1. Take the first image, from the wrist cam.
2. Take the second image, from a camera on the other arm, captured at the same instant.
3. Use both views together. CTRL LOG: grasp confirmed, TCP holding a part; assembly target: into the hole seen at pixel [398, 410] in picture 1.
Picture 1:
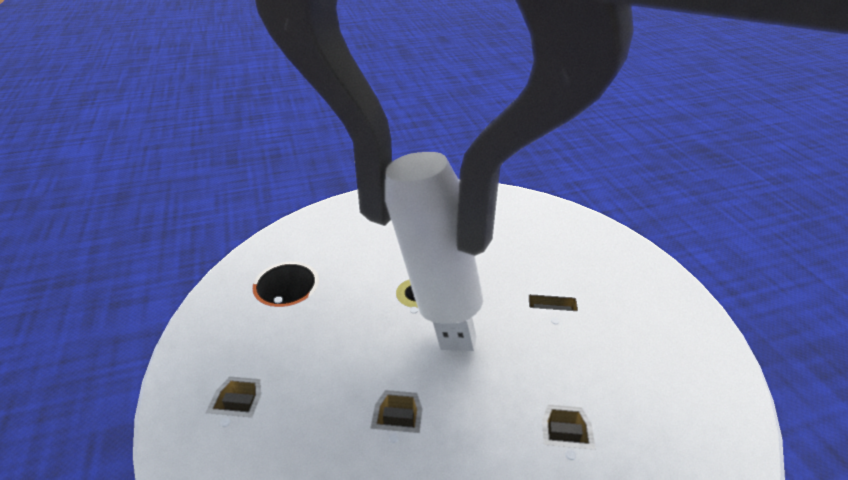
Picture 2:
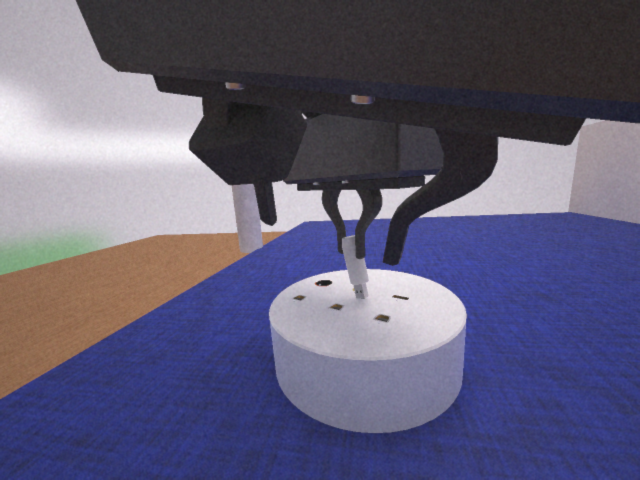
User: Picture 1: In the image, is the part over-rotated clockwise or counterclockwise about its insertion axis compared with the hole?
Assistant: clockwise
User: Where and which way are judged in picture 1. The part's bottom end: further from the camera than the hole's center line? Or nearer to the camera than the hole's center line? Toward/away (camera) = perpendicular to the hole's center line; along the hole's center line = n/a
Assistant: Further
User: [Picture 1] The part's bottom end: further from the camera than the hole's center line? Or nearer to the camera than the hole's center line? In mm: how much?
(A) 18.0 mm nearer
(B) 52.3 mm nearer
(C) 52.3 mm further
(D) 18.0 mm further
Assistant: D
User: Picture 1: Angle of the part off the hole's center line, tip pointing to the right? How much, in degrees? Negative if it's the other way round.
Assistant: +12.0
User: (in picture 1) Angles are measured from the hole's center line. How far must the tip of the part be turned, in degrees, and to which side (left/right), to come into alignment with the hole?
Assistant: 12.0 degrees, left
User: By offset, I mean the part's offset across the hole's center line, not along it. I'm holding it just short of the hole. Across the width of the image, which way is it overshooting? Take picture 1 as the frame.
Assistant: To the right.
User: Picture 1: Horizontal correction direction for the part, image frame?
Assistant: left
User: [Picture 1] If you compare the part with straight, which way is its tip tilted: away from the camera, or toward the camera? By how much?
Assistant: Toward the camera, 1.6 degrees
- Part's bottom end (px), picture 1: (459, 339)
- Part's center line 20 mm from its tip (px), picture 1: (444, 277)
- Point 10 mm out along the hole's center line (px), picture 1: (396, 382)
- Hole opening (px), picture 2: (337, 306)
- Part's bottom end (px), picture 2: (363, 297)
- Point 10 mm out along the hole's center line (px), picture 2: (336, 294)
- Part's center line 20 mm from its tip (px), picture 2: (357, 272)
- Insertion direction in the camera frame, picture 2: [0.06, 0.97, 0.23]
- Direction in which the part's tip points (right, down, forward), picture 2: [0.23, 0.97, 0.10]
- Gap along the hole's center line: 2.5 mm
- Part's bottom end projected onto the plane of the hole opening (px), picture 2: (363, 300)
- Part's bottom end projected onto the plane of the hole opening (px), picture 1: (459, 345)
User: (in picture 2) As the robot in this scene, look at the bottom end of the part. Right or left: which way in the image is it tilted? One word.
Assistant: right
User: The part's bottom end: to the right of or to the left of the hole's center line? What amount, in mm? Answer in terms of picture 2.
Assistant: 20.1 mm right
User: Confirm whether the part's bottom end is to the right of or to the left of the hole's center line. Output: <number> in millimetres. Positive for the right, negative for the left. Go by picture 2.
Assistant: +20.1
